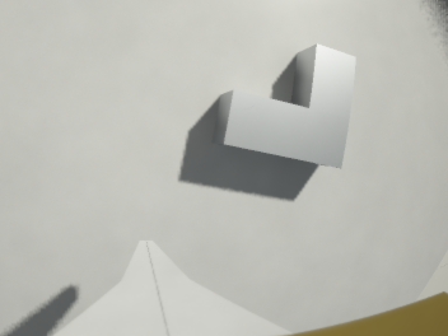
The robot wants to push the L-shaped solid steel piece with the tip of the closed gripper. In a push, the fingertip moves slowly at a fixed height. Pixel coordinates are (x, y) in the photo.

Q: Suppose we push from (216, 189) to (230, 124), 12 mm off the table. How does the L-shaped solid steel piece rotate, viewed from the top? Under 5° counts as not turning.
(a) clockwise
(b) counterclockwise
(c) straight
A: a

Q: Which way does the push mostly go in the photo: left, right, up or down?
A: up
